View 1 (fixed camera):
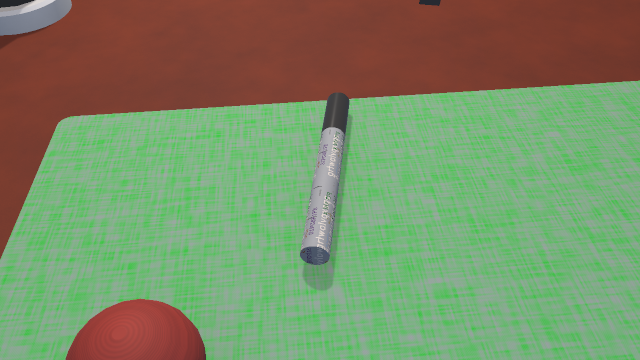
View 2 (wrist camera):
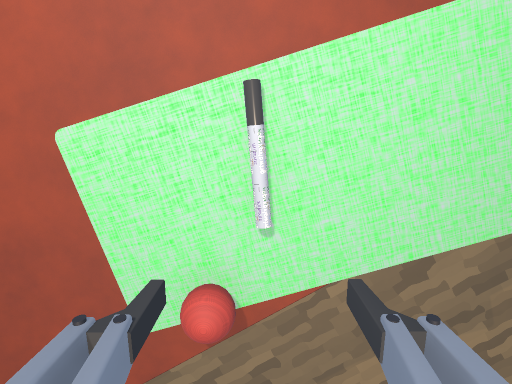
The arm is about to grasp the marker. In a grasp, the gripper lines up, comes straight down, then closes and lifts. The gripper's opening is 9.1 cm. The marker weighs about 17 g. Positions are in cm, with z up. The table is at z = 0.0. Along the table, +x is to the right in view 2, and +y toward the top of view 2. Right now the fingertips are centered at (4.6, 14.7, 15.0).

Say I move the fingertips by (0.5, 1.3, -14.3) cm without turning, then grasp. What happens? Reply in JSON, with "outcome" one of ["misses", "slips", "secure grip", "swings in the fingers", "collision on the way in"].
{"outcome": "secure grip"}

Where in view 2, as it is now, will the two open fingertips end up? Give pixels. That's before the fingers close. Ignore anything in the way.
(216, 201) and (306, 201)

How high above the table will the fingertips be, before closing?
0.7 cm
